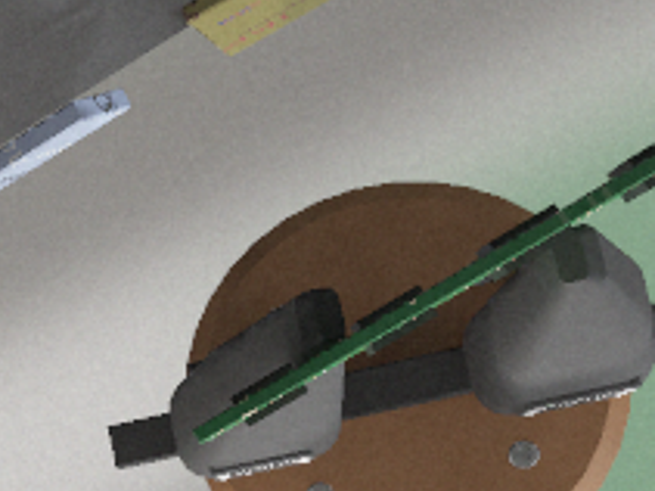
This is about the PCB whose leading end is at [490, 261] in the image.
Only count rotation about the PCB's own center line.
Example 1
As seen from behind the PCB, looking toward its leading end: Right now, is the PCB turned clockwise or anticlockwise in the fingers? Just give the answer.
Clockwise
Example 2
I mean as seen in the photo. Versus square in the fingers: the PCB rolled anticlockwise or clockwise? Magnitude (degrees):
19.2° anticlockwise
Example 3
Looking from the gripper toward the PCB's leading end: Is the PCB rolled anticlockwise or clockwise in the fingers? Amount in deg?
19.2° clockwise
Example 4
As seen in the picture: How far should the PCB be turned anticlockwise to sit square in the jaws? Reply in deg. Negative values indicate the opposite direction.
-19.2
